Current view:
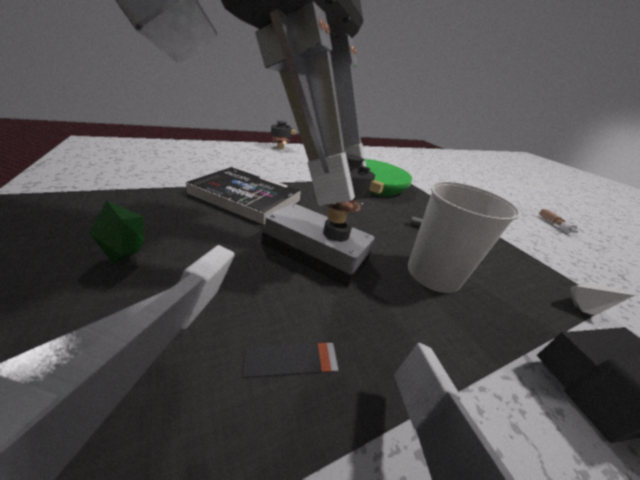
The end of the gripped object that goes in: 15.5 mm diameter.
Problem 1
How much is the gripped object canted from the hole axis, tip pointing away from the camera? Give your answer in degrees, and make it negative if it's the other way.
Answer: -2
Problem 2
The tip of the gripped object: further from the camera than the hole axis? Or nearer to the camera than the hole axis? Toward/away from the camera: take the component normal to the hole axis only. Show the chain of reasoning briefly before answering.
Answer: Tip at (336, 219), hole at (338, 224)
Gap along the axis ≈ 9.6 mm
Pushed straight in, it lands at (333, 229)
Its miss has a component of 6.1 px nearer to the camera
Scale that way ≈ 0.53 px/mm
Offset = 6.1 / 0.53 = 11.5 mm
So: nearer
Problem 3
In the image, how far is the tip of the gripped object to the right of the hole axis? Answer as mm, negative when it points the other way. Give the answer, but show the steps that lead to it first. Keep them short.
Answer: Tip at (336, 219), hole at (338, 224)
Gap along the axis ≈ 9.6 mm
Pushed straight in, it lands at (333, 229)
Its miss has a component of 3.5 px to the left
Scale that way ≈ 1.18 px/mm
Offset = 3.5 / 1.18 = 3.0 mm
So: -3.0
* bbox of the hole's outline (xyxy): [329, 219, 347, 228]
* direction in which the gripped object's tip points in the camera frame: [-0.18, 0.86, 0.48]
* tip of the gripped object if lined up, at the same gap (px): (340, 214)
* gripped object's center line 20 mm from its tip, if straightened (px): (341, 196)
